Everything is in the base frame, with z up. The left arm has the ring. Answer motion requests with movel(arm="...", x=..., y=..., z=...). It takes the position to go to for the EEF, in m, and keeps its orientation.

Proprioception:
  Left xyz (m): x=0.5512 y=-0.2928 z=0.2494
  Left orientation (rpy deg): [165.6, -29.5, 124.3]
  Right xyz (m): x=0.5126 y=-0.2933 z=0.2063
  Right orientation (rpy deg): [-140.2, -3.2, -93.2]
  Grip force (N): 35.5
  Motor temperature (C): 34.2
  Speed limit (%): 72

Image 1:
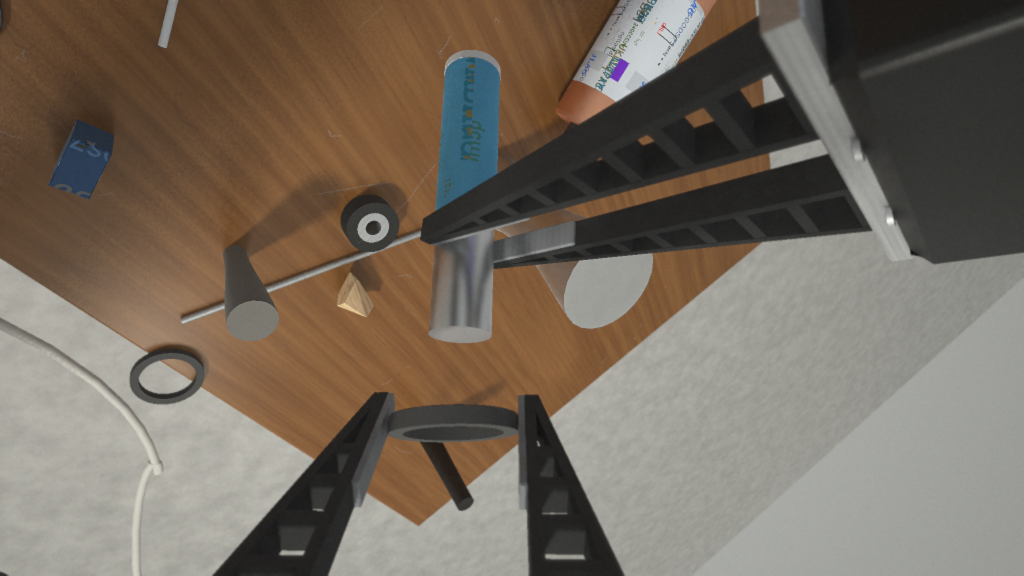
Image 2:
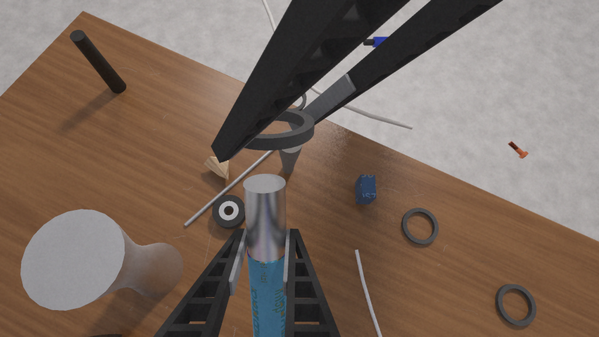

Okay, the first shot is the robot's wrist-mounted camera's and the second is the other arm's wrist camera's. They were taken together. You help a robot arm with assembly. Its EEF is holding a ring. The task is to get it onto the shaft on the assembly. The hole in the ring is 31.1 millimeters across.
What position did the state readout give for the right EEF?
x=0.5126 y=-0.2933 z=0.2063
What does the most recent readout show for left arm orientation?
[165.6, -29.5, 124.3]
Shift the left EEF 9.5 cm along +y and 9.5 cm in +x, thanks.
movel(arm="left", x=0.6462, y=-0.1978, z=0.2494)
